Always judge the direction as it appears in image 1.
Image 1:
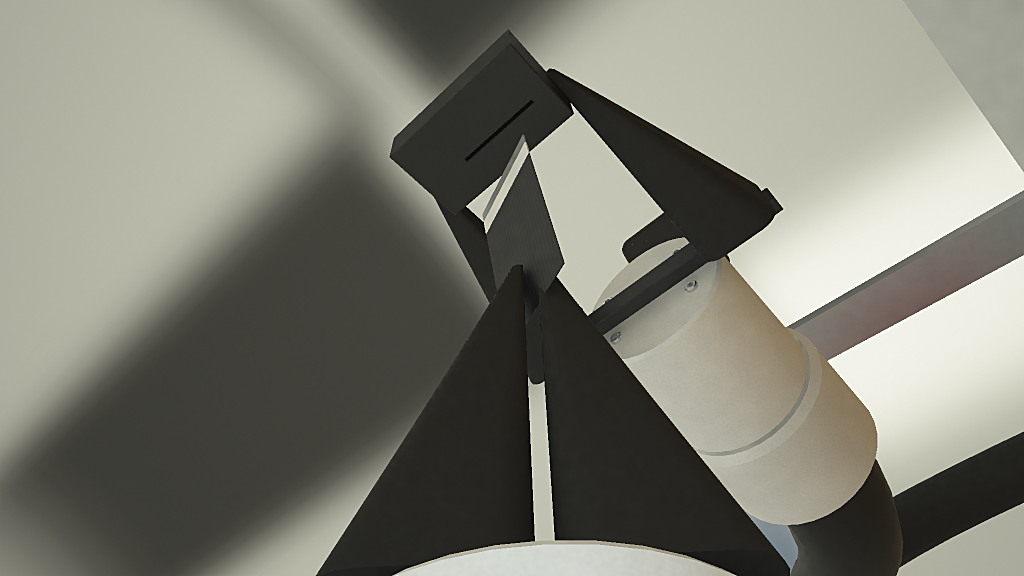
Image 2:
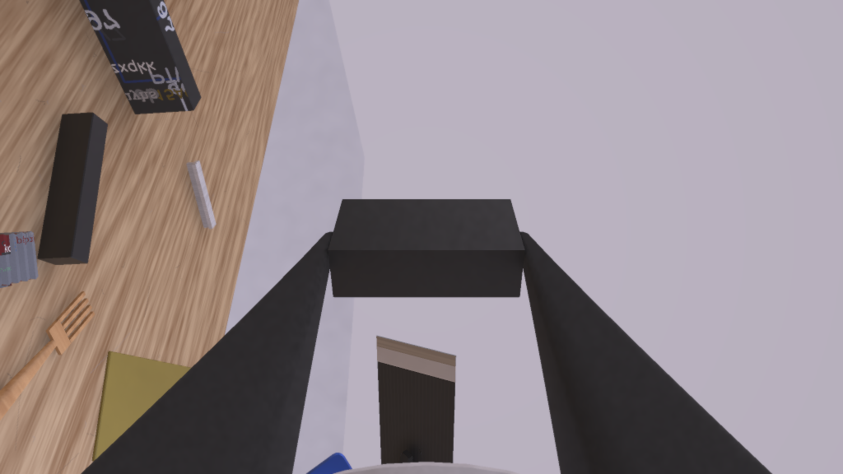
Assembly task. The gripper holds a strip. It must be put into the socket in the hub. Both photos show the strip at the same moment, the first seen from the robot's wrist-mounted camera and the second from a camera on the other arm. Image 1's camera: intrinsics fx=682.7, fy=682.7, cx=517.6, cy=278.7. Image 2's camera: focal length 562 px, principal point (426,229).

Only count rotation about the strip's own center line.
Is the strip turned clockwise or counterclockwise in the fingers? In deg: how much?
Clockwise, 29 degrees
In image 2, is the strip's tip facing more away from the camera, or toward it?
Toward
